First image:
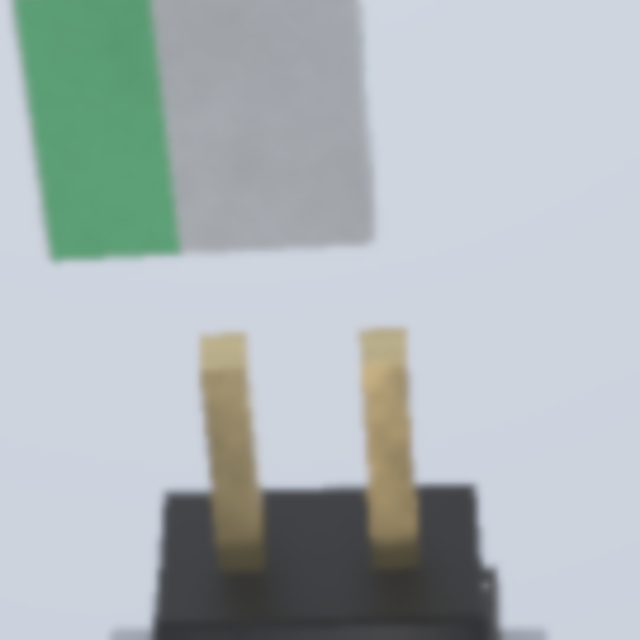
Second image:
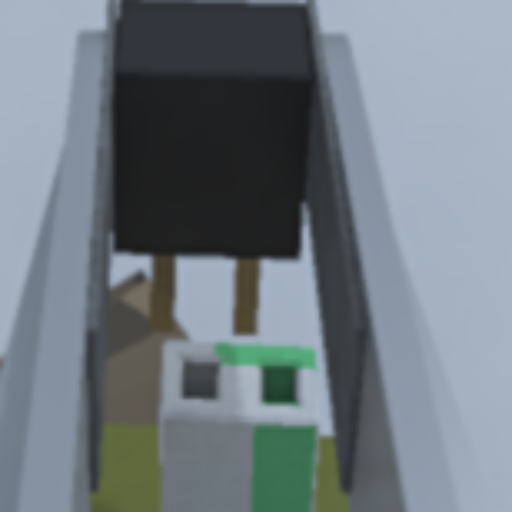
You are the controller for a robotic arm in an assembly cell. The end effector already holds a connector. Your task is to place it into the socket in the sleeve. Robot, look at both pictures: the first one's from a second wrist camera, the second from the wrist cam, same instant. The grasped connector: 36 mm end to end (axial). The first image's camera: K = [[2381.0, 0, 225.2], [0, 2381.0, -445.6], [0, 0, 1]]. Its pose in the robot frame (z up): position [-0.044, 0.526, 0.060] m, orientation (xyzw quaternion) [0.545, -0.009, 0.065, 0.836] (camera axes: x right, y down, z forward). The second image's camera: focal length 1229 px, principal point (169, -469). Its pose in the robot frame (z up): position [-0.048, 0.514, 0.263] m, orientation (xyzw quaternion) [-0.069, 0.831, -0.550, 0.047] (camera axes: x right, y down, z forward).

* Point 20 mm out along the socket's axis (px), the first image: (247, 513)
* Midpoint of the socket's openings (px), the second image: (239, 379)
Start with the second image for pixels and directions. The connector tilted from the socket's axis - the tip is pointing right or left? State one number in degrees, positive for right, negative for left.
-1
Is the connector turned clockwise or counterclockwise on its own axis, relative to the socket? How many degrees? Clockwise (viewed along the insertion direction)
1° counterclockwise
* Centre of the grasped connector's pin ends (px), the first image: (303, 348)
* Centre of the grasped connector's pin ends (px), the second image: (203, 322)
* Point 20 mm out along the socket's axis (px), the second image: (243, 241)
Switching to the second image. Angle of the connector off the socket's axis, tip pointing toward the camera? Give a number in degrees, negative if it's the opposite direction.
2
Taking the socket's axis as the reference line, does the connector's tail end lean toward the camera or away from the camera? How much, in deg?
2° away
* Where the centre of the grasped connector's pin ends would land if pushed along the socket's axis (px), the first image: (289, 206)
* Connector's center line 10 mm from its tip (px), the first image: (314, 493)
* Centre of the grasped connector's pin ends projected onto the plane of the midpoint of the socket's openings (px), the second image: (202, 381)
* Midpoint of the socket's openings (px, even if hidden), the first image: (213, 205)
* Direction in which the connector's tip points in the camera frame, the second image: [-0.01, 0.93, 0.36]
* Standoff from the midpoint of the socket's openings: 8.9 mm
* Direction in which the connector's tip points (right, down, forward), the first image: [-0.07, -0.90, -0.44]
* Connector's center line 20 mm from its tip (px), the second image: (208, 170)
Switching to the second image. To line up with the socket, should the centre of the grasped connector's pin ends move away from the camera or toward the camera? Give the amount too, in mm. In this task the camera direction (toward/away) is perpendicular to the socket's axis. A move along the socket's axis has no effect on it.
0.4 mm away
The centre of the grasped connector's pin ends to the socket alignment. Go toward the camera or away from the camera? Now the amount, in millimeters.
0.4 mm away
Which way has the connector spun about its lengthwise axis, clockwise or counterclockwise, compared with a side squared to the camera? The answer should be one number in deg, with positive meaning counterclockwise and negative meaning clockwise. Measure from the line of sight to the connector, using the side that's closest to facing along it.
1
